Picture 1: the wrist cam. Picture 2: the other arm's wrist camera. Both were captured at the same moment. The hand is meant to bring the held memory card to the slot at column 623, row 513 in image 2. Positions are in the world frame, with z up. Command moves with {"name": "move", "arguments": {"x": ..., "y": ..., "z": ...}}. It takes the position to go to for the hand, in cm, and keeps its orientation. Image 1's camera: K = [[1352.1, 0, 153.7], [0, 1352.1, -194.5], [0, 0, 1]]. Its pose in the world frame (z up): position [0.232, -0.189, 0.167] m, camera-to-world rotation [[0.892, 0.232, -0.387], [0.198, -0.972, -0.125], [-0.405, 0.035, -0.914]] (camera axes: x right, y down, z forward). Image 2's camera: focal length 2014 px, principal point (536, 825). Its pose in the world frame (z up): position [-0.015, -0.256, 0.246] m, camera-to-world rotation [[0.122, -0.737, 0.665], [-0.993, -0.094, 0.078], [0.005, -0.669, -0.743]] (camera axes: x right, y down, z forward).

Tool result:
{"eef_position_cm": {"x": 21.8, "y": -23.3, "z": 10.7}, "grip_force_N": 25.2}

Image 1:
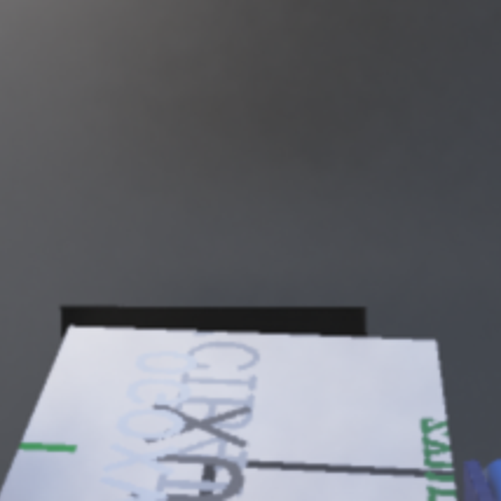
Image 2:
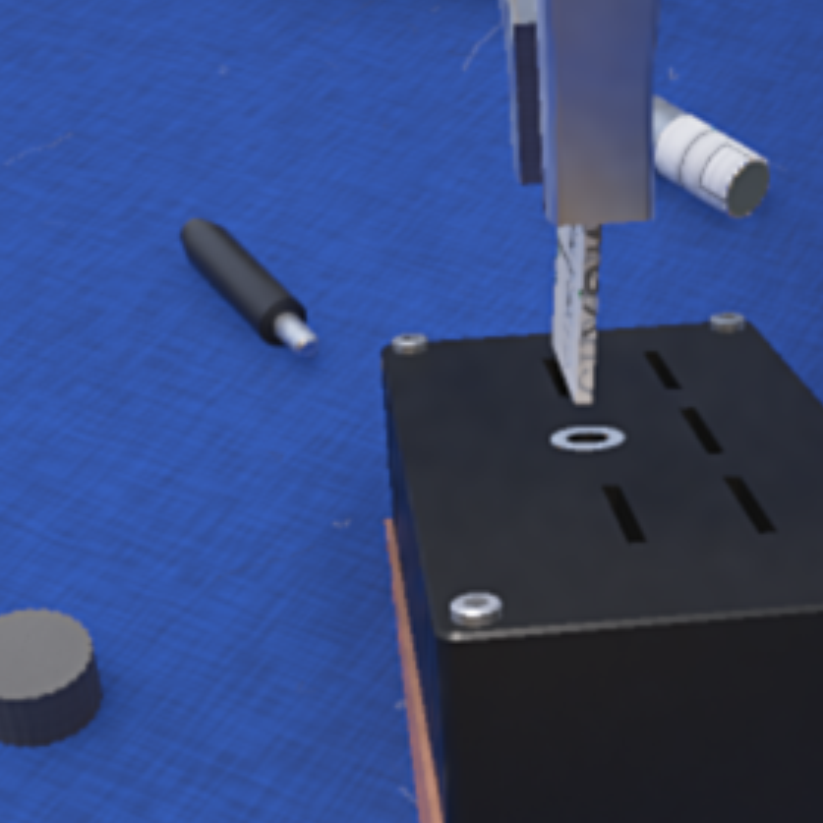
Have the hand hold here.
{"name": "move", "arguments": {"x": 21.8, "y": -23.3, "z": 10.7}}

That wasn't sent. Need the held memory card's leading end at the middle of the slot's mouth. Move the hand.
{"name": "move", "arguments": {"x": 21.0, "y": -24.1, "z": 9.0}}
